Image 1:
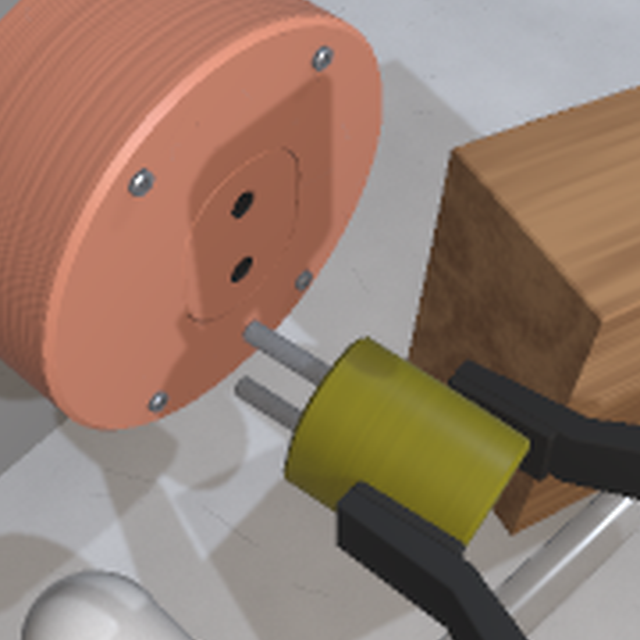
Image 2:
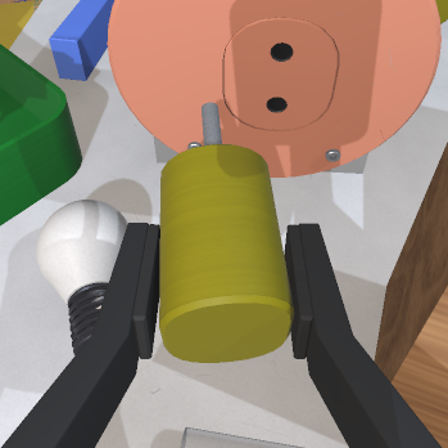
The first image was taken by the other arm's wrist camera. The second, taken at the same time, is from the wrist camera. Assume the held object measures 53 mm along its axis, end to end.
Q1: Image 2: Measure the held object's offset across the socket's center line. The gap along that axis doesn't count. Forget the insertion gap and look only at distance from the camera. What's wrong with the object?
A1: Too far from the camera.
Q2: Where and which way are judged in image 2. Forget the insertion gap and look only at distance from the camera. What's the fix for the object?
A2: Move it toward the camera.
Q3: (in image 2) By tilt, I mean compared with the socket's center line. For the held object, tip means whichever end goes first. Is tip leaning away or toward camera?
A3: toward
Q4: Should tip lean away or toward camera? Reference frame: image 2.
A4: away
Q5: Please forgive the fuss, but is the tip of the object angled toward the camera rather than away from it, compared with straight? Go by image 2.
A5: Yes
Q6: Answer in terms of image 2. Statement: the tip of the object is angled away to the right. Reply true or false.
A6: false
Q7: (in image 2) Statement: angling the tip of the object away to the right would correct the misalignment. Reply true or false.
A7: true
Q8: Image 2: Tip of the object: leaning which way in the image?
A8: Left
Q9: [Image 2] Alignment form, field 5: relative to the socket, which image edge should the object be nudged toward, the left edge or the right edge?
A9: Right edge
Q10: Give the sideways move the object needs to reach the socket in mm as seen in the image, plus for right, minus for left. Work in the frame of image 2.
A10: +18.2 mm
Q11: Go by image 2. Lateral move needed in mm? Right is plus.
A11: 18.2 mm
